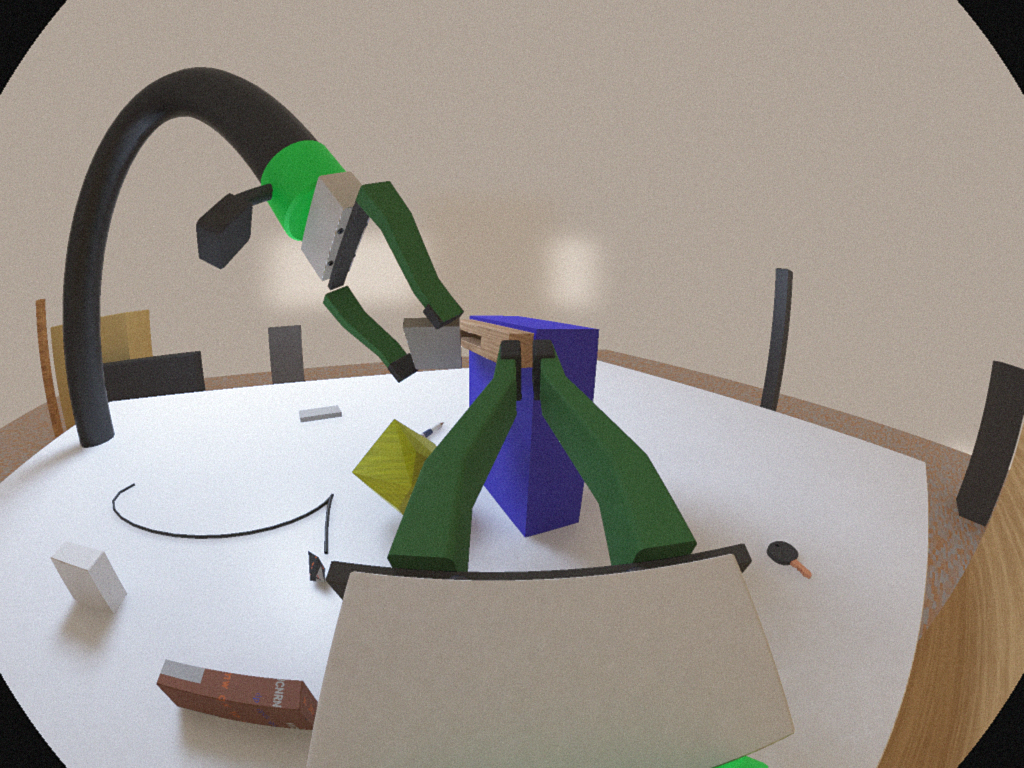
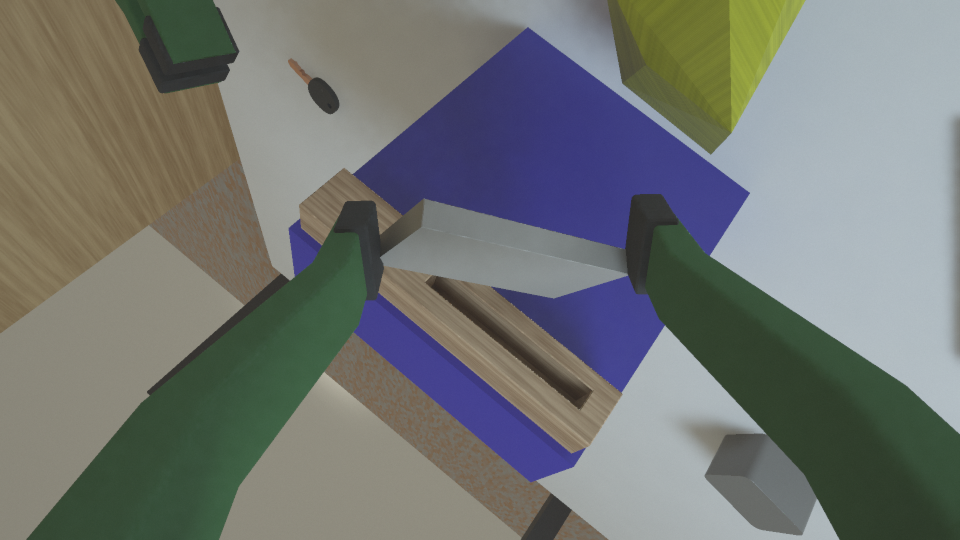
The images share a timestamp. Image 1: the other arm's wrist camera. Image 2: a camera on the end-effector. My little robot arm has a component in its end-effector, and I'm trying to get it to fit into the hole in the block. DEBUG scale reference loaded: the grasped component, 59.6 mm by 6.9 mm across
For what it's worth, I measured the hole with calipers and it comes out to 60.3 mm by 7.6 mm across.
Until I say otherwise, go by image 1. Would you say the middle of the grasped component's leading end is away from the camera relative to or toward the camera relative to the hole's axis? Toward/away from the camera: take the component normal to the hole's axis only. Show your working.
Image 1: leading end at (460, 345), hole at (467, 336)
Image 2: leading end at (469, 271), hole at (508, 335)
Let g be the gap along the axis, d the offset away from image 1's camera, and s the offset downward in image 1
s ≈ 5.8 mm
In image 1 it looks 4.5 mm out along the axis: 0.95 g + 0.31 d = 4.5
In image 2 it looks -20.7 mm across the axis (right is positive): 0.99 d - 0.13 s = -20.7
Solving: g = 11.3 mm, d = -20.1 mm
=> Toward

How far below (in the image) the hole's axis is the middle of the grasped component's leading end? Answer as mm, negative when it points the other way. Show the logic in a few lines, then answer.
Leading end at (460, 345), hole at (467, 336)
Gap along the axis ≈ 11.3 mm
Pushed straight in, it lands at (476, 344)
Its miss has a component of 8.0 px down in the image
Scale that way ≈ 1.38 px/mm
Offset = 8.0 / 1.38 = 5.8 mm
=> +5.8

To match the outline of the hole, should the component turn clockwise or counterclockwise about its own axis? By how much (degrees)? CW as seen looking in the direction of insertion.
Clockwise, 38 deg

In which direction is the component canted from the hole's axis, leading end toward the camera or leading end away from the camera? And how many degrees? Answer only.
Toward, 18 deg
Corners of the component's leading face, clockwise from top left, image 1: (459, 316), (461, 360), (461, 368), (459, 326)
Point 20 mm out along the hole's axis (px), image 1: (441, 337)
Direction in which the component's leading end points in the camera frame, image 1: [0.99, -0.02, 0.11]
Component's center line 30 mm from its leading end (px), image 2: (523, 245)
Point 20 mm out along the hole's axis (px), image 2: (527, 312)
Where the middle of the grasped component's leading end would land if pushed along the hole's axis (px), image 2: (462, 286)
